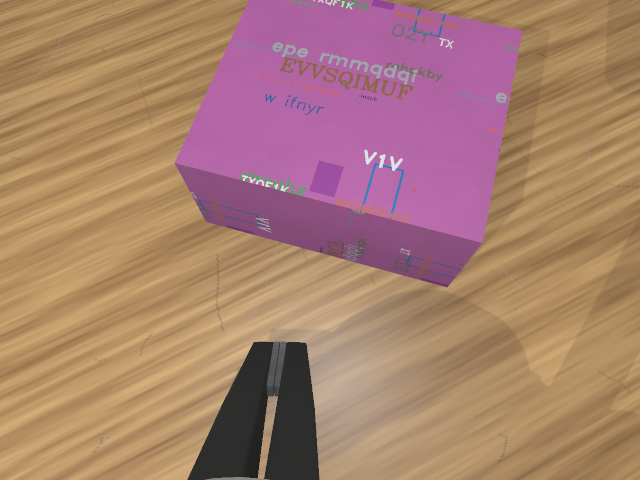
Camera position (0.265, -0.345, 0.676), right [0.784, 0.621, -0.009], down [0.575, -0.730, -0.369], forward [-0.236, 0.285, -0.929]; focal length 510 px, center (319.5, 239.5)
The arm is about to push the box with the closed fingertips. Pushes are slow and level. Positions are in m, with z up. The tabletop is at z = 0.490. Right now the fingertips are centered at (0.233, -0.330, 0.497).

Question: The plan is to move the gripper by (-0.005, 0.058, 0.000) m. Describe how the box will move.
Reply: It slides, and turns counterclockwise by about 10° (seen from above).

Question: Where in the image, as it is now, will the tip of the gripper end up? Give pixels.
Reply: (367, 217)
